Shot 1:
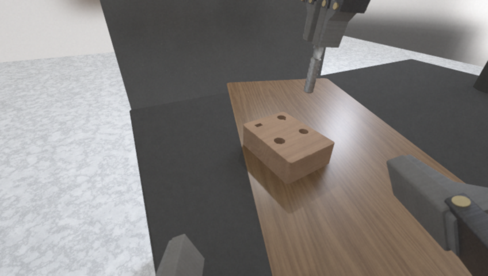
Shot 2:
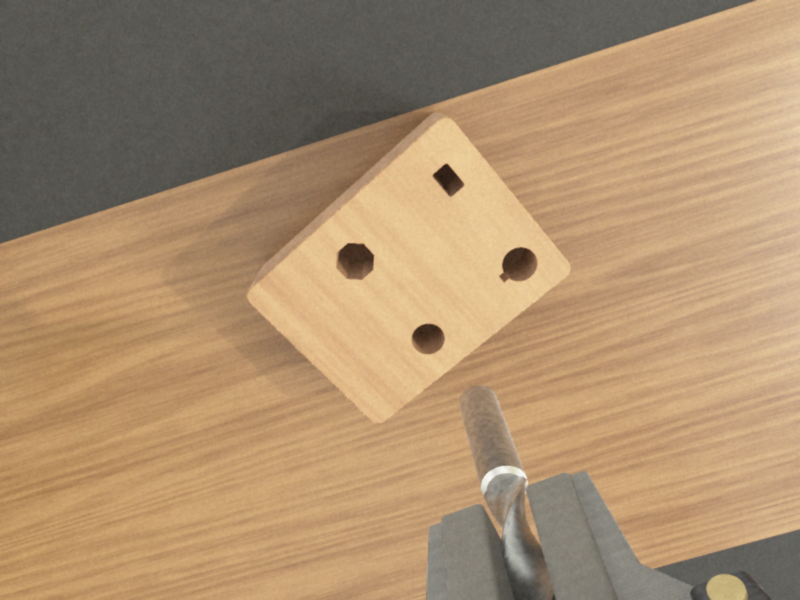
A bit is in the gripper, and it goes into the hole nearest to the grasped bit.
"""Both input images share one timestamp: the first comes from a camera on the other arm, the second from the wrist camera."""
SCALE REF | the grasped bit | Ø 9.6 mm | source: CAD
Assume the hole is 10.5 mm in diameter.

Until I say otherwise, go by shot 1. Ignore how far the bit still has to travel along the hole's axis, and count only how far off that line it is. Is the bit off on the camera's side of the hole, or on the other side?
the other side
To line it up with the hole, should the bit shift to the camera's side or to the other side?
the camera's side
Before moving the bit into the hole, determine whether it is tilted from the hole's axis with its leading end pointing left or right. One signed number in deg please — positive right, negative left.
-3
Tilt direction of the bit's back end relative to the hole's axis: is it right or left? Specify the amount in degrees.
Right, 3°
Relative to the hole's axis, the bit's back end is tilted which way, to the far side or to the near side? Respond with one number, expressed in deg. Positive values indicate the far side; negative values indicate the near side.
2
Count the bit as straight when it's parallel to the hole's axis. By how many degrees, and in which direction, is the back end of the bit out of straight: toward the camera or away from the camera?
2°, away from the camera
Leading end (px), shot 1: [308, 91]
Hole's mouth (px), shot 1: [303, 131]
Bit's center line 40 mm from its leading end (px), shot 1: [317, 51]
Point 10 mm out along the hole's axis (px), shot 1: [304, 123]
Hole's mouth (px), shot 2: [428, 339]
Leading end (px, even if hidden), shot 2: [477, 399]
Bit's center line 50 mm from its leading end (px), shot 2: [523, 545]
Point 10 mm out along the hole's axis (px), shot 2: [430, 352]
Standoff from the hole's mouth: 42 mm
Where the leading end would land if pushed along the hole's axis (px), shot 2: [457, 336]
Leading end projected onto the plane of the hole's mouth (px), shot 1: [302, 126]
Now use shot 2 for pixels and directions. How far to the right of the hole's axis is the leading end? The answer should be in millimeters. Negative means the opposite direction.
9
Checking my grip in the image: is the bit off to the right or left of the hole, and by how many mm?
Right, 9 mm
